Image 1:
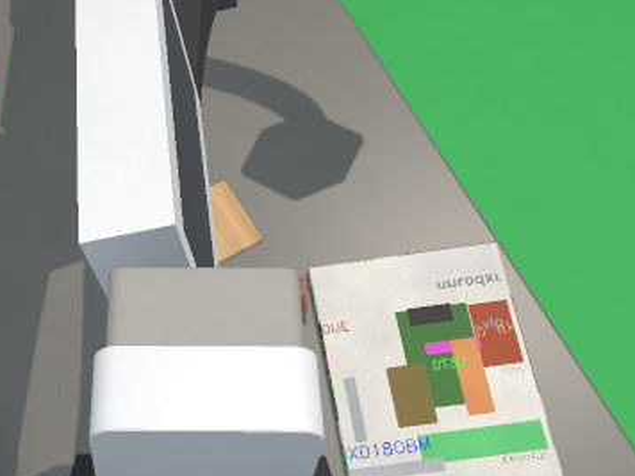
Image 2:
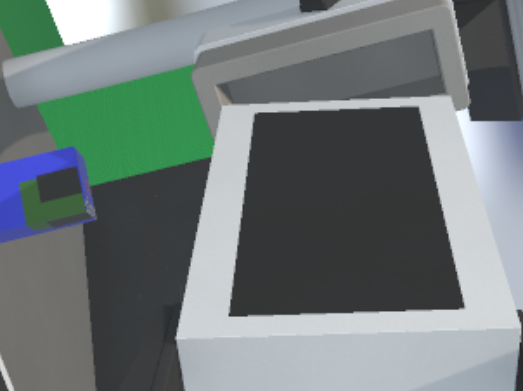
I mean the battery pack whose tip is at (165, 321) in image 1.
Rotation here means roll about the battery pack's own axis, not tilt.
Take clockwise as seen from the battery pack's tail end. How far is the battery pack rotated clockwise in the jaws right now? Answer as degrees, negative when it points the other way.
-3

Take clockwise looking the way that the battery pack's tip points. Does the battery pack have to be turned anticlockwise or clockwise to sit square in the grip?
Clockwise
